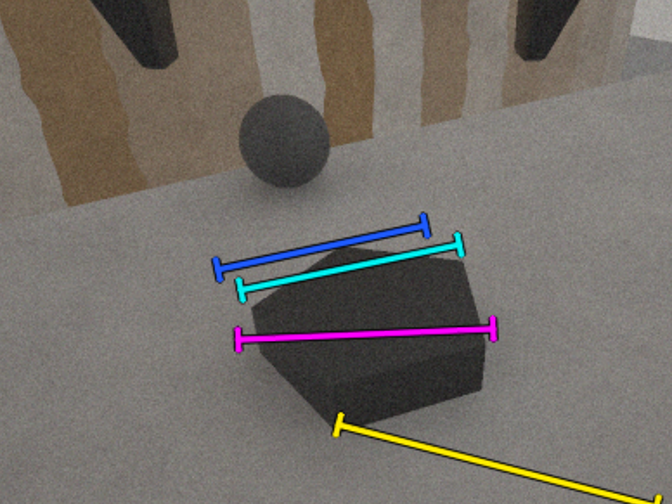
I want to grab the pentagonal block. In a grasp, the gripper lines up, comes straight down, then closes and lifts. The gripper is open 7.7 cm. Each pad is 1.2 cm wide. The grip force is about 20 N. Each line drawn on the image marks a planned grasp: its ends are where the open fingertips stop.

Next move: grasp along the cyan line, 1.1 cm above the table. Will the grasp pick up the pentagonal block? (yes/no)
no
